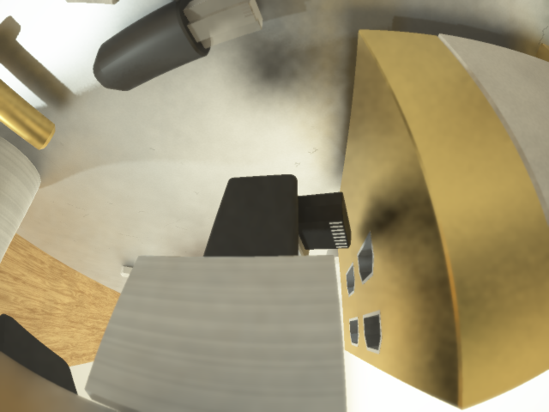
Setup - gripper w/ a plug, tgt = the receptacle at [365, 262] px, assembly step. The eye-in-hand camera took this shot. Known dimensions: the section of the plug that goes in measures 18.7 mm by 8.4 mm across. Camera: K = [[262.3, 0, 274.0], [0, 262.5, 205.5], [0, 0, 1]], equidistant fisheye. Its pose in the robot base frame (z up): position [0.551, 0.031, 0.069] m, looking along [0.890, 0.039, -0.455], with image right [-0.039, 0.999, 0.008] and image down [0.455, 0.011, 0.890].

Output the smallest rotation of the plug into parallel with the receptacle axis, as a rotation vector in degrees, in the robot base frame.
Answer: [-7, -1, -15]

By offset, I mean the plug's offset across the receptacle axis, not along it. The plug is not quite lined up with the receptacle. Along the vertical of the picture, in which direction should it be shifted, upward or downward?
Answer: Downward

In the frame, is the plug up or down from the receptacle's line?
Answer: It's up from the line in the frame.

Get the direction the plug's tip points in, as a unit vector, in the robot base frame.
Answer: [-0.43, 0.90, 0.12]

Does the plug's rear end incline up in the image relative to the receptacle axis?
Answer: yes

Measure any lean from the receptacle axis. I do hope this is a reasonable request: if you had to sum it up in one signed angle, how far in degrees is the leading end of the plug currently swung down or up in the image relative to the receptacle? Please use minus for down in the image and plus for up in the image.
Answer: -2°

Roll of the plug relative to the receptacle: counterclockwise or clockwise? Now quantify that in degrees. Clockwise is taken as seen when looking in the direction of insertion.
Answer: counterclockwise, 19 deg

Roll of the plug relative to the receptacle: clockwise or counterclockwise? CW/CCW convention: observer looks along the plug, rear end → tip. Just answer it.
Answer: counterclockwise

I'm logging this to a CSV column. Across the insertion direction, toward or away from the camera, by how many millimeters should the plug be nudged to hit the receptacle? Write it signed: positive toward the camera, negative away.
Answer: 4.9

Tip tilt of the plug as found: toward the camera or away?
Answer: As found, the tip is tilted 17° toward the camera.

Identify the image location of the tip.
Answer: (347, 224)

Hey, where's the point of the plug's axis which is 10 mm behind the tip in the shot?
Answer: (315, 226)

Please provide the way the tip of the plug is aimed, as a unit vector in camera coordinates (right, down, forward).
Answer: [0.91, -0.08, -0.40]

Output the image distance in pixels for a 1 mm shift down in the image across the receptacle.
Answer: 3.5

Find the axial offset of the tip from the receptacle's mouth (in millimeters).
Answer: 3.8 mm

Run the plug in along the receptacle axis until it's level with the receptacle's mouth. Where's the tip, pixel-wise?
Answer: (359, 223)

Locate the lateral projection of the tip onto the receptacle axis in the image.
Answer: (352, 263)

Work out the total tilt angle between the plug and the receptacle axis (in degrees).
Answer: 17 deg
